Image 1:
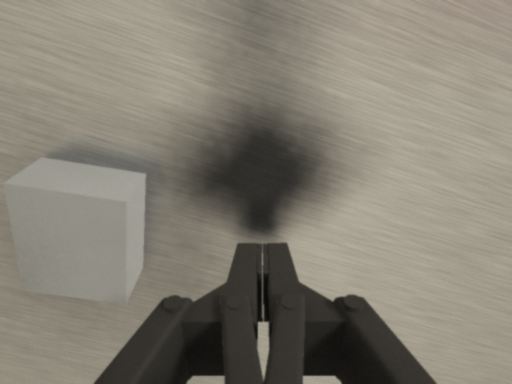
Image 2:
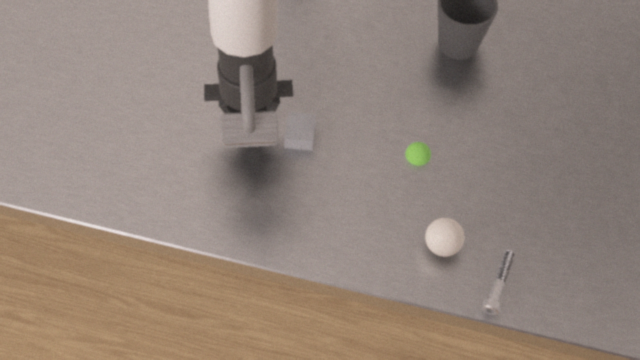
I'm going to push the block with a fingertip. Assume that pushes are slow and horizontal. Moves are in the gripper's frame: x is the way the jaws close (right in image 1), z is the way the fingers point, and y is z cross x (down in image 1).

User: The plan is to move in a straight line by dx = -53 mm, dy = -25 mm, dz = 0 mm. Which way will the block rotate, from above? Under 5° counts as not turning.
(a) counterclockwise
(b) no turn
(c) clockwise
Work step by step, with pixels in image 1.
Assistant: The push goes from (262, 267) to (82, 201).
In image 1, it goes mostly left.
The center of mass is at (84, 231). Projected to the push's height, it's at (77, 240).
The push's line passes above the center of mass.
Pushing left, above the center of mass, turns it counterclockwise.
Answer: a

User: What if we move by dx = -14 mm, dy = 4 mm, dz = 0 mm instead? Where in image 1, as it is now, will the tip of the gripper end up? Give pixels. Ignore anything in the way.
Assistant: (220, 276)
